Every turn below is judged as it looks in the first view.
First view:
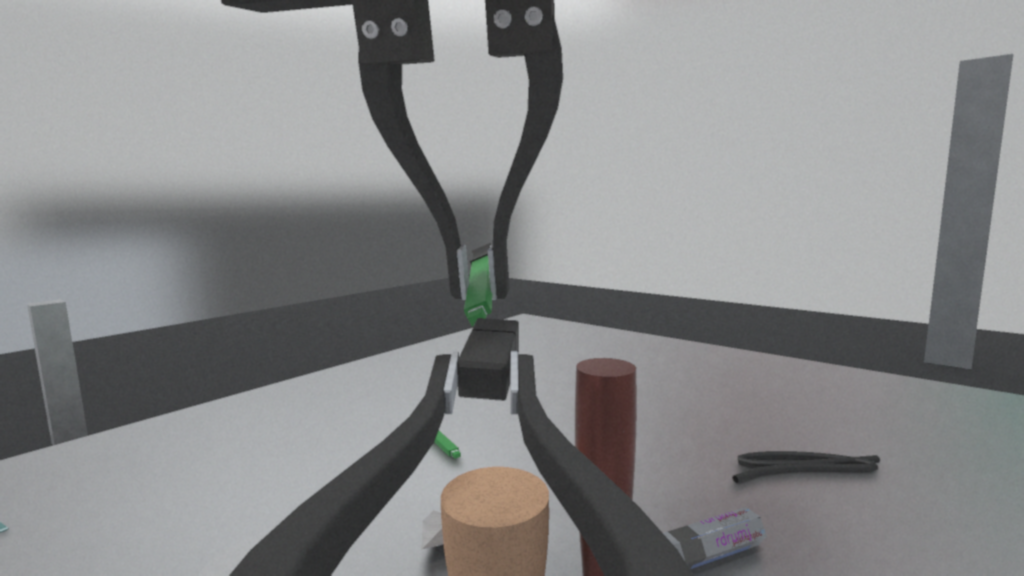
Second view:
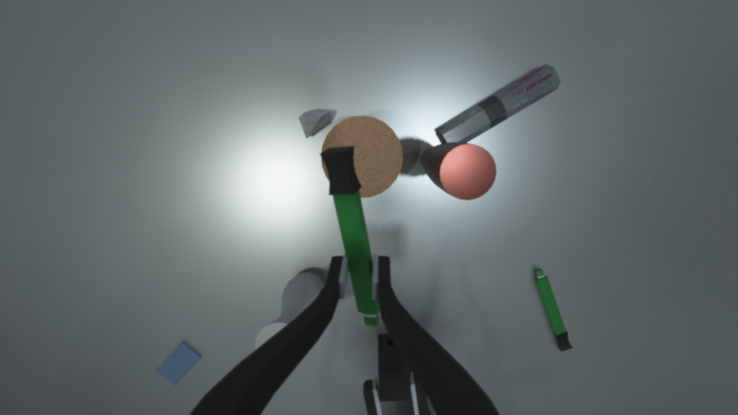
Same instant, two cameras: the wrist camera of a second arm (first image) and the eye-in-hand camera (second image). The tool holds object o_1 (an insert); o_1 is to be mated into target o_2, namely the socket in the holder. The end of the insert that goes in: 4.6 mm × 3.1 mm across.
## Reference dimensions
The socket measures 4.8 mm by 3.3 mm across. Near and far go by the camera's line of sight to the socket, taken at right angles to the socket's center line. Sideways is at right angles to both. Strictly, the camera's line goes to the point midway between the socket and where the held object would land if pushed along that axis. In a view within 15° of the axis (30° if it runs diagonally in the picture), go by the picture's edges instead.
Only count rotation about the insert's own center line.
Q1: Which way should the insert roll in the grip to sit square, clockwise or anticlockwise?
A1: Clockwise
